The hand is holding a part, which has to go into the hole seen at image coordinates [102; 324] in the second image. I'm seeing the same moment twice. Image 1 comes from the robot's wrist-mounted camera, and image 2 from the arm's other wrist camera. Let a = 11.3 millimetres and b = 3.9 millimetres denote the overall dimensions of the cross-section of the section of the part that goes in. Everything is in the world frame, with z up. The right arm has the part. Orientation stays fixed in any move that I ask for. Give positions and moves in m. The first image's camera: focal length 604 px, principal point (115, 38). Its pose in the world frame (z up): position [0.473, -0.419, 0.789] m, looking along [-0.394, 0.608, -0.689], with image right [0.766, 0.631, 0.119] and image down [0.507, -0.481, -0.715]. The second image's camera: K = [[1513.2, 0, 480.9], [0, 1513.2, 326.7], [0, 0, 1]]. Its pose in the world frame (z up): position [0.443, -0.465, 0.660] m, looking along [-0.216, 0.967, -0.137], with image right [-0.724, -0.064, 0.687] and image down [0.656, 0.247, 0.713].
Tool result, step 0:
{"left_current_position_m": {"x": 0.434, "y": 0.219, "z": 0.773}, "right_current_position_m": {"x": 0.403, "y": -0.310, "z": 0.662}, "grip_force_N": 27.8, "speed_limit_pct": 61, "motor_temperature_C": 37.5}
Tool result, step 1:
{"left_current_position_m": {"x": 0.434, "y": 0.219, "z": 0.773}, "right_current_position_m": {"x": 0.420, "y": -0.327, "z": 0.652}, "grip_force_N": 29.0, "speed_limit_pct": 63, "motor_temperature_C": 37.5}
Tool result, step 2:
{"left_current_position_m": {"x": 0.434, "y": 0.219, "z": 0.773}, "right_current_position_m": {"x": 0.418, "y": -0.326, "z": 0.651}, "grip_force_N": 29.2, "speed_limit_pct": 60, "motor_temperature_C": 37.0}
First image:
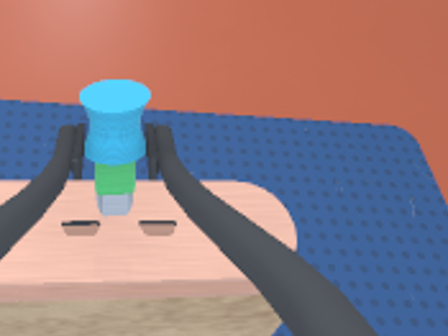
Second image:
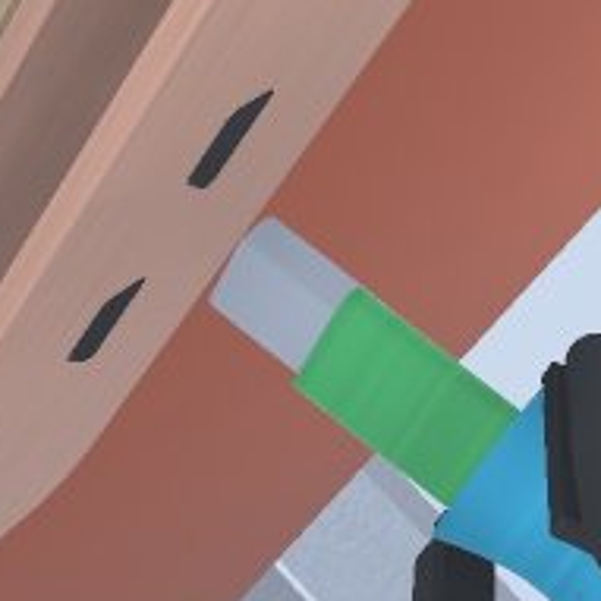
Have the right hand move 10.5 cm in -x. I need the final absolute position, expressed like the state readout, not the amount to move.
{"x": 0.313, "y": -0.326, "z": 0.651}
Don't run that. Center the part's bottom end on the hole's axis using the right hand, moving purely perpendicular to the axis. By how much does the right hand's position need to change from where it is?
{"x": 0.012, "y": 0.008, "z": 0.000}
